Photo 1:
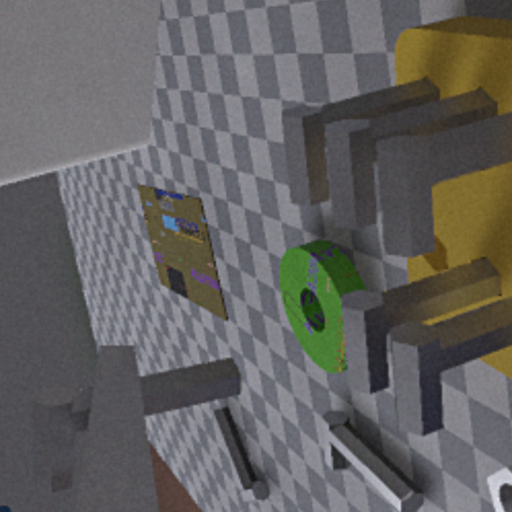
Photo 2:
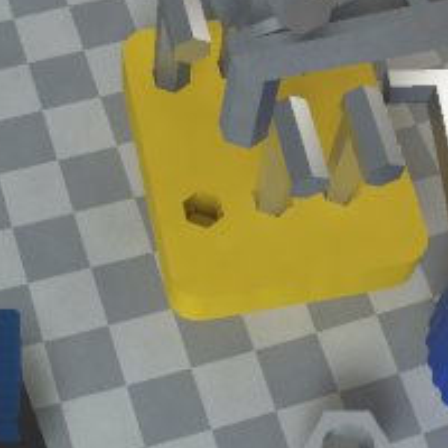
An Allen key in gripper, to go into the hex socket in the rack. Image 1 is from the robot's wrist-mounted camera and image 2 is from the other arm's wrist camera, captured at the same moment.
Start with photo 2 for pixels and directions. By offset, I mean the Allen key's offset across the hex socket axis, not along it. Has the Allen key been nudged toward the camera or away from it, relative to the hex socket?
Toward it

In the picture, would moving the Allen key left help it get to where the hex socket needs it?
Yes

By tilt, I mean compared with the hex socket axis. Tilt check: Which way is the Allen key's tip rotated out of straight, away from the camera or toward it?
The tip is rotated 12° toward the camera.
